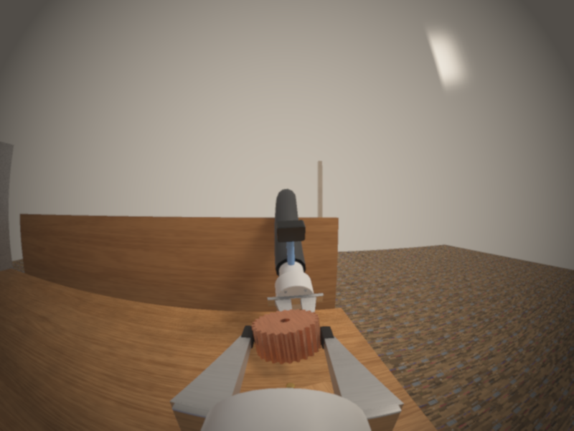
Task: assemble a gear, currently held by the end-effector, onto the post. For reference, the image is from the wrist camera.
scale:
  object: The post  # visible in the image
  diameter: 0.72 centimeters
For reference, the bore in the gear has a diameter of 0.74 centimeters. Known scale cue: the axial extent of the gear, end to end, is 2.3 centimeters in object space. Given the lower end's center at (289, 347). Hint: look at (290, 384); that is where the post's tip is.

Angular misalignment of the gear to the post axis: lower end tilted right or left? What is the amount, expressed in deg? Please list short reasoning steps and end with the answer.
Lower end at (289, 347)
20 mm back along its center line: (285, 323)
If it were straight, that would be at (289, 324)
The difference has a component of 4.0 px left
At about 1.4 px/mm, that's 4.0 / 1.4 = 2.9 mm
Its tail end leans asin(2.9 / 20) = 8° that way, so its lower end points right
Final answer: Right, 8°
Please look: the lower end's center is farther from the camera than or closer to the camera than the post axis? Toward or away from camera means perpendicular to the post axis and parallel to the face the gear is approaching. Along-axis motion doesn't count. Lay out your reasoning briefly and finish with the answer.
Lower end at (289, 347), post at (290, 384)
Gap along the axis ≈ 34.3 mm
Pushed straight on, it lands at (288, 379)
Its miss has a component of 4.8 px farther from the camera
Scale that way ≈ 0.79 px/mm
Offset = 4.8 / 0.79 = 6.1 mm
Final answer: Farther
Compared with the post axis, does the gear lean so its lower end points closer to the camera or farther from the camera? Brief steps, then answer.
Lower end at (289, 347)
20 mm back along its center line: (285, 323)
If it were straight, that would be at (289, 324)
The difference has a component of 1.3 px farther from the camera
At about 0.64 px/mm, that's 1.3 / 0.64 = 2.0 mm
Its tail end leans asin(2.0 / 20) = 6° that way, so its lower end points closer to the camera
Final answer: Closer
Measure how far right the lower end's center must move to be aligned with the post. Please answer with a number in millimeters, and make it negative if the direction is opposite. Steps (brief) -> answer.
Lower end at (289, 347), post at (290, 384)
Gap along the axis ≈ 34.3 mm
Pushed straight on, it lands at (288, 379)
Its miss has a component of 1.9 px left
Scale that way ≈ 1.27 px/mm
Offset = 1.9 / 1.27 = 1.5 mm
Final answer: 1.5
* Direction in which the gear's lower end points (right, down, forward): [0.13, 0.99, -0.09]
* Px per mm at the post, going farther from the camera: 0.8
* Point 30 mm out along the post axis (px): (290, 356)
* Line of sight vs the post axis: 47°
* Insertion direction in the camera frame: [-0.01, 1.00, 0.01]
